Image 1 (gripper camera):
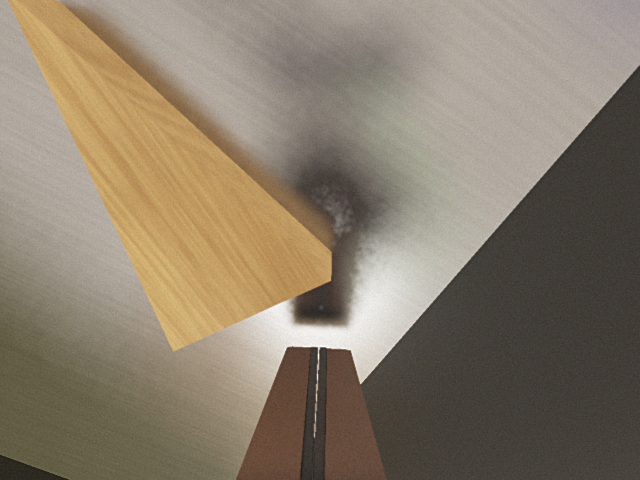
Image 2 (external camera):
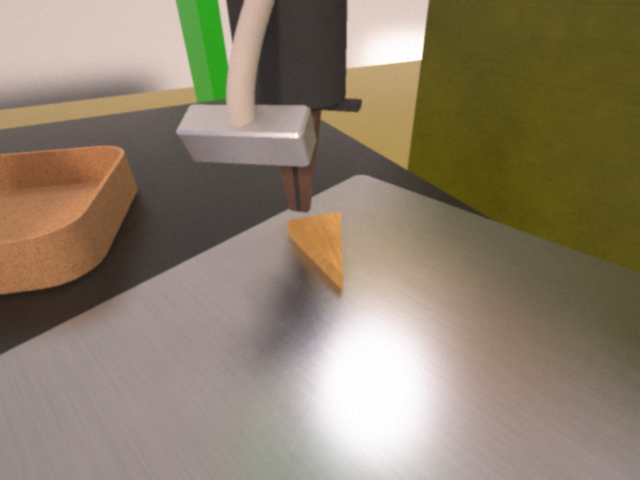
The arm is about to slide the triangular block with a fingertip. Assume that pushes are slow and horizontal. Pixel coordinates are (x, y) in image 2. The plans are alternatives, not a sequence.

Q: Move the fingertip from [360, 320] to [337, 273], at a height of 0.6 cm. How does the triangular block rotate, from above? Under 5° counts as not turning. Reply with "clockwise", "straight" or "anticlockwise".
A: straight

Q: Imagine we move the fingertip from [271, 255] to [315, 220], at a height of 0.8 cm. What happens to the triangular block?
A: It slides, and turns clockwise by about 45° (seen from above).

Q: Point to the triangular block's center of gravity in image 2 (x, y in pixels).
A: [322, 240]

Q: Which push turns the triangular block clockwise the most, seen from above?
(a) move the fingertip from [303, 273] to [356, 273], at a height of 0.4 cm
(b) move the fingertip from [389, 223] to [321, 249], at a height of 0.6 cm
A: (b)

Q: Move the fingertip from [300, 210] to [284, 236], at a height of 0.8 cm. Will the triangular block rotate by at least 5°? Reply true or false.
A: true

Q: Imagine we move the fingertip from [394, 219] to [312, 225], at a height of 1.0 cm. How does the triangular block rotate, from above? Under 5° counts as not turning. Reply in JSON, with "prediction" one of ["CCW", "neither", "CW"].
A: {"prediction": "CCW"}

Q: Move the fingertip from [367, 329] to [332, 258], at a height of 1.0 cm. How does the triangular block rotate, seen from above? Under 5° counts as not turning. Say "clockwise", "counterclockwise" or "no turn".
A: no turn

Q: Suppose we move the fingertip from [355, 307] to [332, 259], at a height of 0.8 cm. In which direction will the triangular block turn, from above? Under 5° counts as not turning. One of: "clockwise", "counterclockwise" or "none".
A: none

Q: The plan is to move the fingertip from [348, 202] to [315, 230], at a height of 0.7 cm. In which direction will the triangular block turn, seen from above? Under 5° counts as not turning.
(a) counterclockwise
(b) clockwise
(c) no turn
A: a

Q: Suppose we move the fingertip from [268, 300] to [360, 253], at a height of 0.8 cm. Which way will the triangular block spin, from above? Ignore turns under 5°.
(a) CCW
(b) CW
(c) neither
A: a
